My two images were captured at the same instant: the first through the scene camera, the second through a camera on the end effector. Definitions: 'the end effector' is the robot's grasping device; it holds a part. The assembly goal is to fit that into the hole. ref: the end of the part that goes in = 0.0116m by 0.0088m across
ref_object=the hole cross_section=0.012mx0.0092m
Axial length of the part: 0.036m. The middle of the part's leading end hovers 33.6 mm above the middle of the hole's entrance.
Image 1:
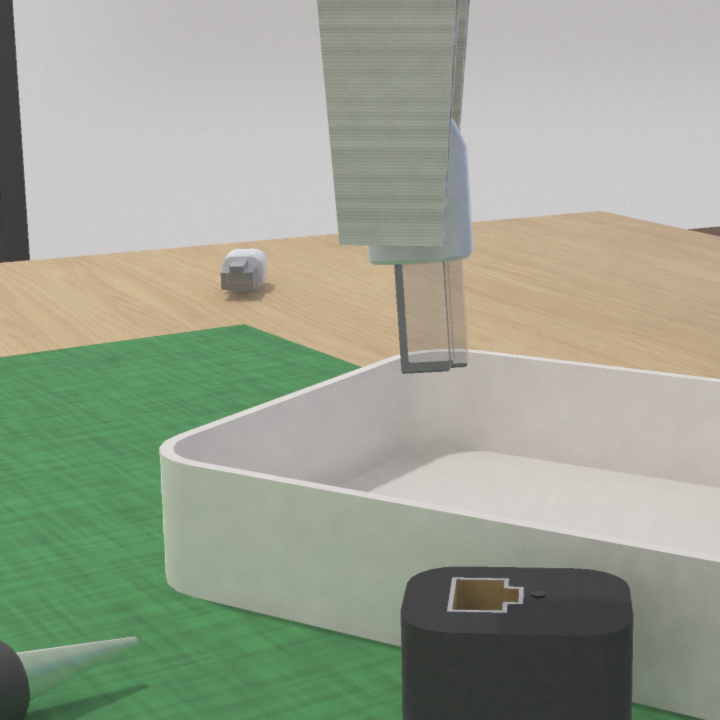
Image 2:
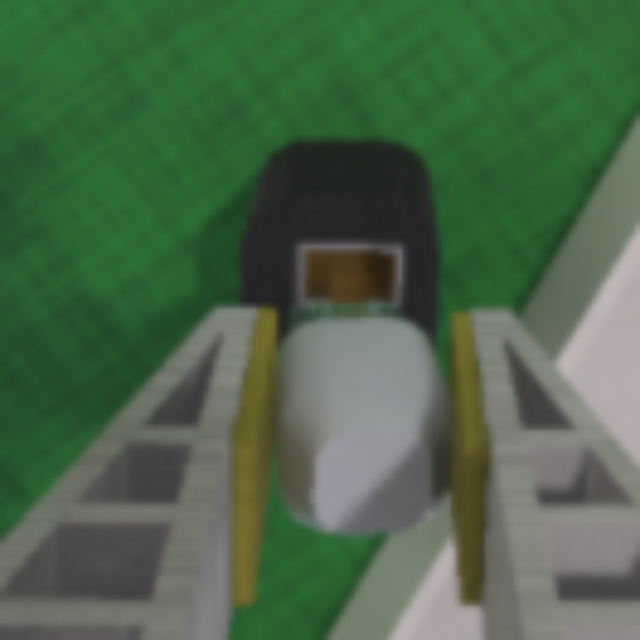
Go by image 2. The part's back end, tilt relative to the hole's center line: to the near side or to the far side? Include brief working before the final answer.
If it were straight, the part would be seen about 24° from end-on
It's seen about 21° from end-on
Its back end leans 24 - 21 = 3° to the near side, so its tip points to the far side
So: Near side
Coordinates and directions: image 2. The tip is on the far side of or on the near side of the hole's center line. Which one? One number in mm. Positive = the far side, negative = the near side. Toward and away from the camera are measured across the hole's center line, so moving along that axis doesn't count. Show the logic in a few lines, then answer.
Image 2: tip at [343, 332], hole at [350, 275]
Image 1: tip at [428, 366], hole at [478, 594]
Let g be the gap along the axis, d the offset away from image 2's camera, and s the offset to the right in image 2
s ≈ -0.4 mm
In image 2 it looks 6.0 mm out along the axis: 0.37 g + 0.93 d = 6.0
In image 1 it looks 31.3 mm out along the axis: 0.93 g - 0.03 d + 0.36 s = 31.3
Solving: g = 33.6 mm, d = -6.9 mm
So: -6.9
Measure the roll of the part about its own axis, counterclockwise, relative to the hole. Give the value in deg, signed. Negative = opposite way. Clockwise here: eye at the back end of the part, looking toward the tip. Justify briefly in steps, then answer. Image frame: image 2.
Across its tip, its midline runs from [289, 333] to [397, 331]
Matched to the hole, that would run from [289, 333] to [397, 331]
So it's rolled about 0°
So: 0
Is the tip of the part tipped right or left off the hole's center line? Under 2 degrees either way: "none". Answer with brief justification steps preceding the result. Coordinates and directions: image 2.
Tip at [343, 332]
30 mm back along its center line: [367, 452]
If it were straight, that would be at [335, 471]
The difference has a component of 30.9 px right
At about 11.36 px/mm, that's 30.9 / 11.36 = 2.7 mm
Its back end leans asin(2.7 / 30) = 5° that way, so its tip points left
So: Left
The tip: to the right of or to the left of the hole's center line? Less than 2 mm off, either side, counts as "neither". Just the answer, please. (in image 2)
neither
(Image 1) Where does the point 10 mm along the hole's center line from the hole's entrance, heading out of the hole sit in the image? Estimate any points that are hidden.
[478, 528]
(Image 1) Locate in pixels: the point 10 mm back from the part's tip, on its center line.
[424, 295]
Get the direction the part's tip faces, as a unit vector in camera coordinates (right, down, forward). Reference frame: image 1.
[0.07, 0.99, 0.12]
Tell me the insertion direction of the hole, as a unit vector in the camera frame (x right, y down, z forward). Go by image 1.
[0.02, 0.98, 0.22]
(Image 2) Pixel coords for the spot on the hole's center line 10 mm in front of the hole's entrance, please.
[348, 305]
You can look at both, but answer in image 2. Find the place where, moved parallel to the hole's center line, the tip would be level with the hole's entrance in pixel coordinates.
[349, 225]
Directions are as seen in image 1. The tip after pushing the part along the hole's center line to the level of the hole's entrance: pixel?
[431, 594]
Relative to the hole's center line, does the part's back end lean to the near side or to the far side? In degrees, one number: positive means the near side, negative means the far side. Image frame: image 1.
-6
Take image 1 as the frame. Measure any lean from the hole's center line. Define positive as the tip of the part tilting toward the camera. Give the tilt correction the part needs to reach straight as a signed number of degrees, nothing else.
-6
